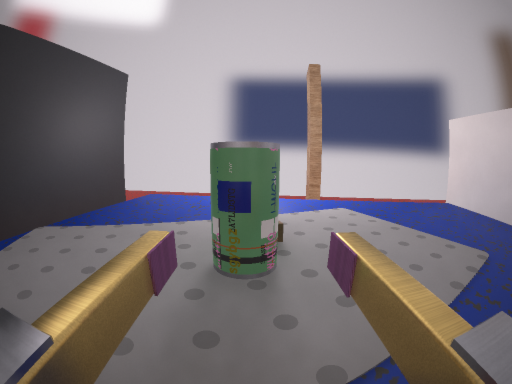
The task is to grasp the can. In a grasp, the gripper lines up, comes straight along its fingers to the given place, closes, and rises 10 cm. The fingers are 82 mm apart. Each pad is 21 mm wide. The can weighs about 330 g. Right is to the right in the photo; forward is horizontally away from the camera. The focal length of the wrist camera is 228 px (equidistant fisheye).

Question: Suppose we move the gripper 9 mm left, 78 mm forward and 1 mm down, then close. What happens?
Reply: A finger catches its edge, and pushes it aside.

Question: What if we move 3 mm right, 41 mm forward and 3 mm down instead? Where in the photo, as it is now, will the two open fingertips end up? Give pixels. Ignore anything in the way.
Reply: (199, 230) and (315, 231)

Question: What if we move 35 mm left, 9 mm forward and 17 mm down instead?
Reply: (132, 263) and (262, 271)

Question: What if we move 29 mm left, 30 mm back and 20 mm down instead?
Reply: (109, 300) and (277, 317)

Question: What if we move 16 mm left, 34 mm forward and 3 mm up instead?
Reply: (169, 224) and (290, 226)

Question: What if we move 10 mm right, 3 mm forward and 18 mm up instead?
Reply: (192, 215) and (347, 216)

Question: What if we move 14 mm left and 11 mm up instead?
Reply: (151, 228) and (305, 231)

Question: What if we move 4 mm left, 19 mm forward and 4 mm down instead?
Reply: (180, 243) and (313, 244)
